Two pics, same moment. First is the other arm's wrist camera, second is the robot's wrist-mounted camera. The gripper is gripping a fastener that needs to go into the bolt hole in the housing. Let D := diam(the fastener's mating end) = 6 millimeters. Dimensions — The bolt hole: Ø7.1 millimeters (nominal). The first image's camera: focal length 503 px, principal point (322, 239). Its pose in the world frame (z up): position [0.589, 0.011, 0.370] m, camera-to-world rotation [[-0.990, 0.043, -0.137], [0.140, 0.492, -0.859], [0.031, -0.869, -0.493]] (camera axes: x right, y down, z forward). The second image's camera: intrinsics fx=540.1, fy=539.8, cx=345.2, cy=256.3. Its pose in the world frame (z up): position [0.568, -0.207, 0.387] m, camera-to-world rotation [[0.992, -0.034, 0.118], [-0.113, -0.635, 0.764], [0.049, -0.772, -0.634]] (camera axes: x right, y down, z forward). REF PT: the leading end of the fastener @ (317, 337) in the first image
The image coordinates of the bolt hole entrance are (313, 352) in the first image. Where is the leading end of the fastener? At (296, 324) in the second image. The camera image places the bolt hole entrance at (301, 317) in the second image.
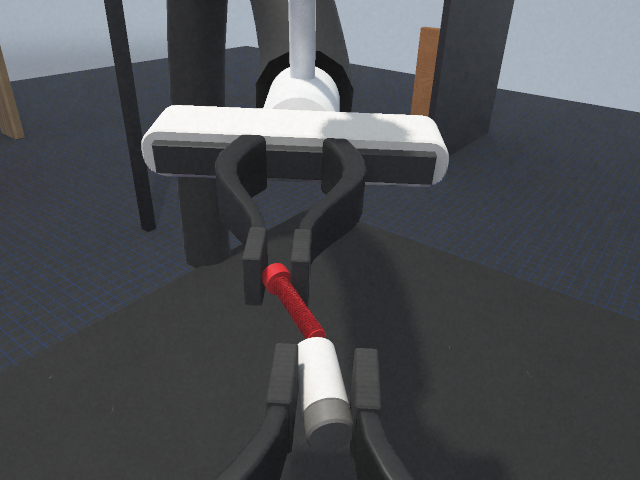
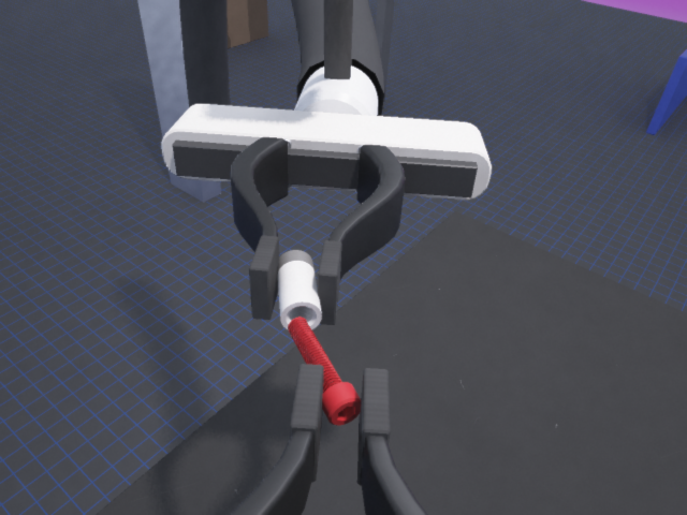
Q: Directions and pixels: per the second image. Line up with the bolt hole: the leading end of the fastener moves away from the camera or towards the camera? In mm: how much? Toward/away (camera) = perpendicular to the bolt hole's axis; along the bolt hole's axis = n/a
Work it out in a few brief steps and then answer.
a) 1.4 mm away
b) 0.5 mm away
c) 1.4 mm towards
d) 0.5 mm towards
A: The second image: tip at (296, 324), bolt hole at (301, 317)
The first image: tip at (317, 337), bolt hole at (313, 352)
Let g be the gap along the axis, d the offset away from the second image's camera, and s the offset to the right in the second image
s ≈ -1.5 mm
In the second image it looks 1.9 mm out along the axis: 0.67 g + 0.75 d + 0.01 s = 1.9
In the first image it looks 3.9 mm out along the axis: 0.74 g - 0.65 d + 0.17 s = 3.9
Solving: g = 4.4 mm, d = -1.4 mm
Final answer: a
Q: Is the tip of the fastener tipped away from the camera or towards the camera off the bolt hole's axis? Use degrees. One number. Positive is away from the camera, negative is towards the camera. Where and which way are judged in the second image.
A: -2
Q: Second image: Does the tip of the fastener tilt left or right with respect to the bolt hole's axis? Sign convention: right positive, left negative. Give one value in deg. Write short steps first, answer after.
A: Tip at (296, 324)
30 mm back along its center line: (340, 402)
If it were straight, that would be at (306, 408)
The difference has a component of 35.1 px right
At about 4.1 px/mm, that's 35.1 / 4.1 = 8.6 mm
Its rear end leans asin(8.6 / 30) = 17° that way, so its tip points left
Final answer: -17
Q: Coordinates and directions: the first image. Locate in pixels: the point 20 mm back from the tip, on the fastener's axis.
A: (289, 297)
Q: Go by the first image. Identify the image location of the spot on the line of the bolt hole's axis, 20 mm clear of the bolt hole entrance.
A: (303, 305)
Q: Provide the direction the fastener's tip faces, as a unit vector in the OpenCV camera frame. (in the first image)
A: [0.45, 0.50, -0.74]
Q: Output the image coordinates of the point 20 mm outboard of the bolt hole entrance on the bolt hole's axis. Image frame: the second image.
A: (307, 367)
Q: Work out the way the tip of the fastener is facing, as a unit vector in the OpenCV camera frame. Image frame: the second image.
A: [-0.42, -0.55, 0.72]
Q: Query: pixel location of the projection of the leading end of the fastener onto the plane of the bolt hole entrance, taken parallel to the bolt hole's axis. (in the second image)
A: (295, 314)
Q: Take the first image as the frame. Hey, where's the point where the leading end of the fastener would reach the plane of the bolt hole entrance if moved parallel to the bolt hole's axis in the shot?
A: (319, 349)
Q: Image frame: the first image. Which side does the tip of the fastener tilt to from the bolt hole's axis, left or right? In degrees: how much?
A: 17° right
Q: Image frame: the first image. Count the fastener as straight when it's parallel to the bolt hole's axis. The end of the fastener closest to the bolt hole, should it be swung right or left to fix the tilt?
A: It should be swung left.
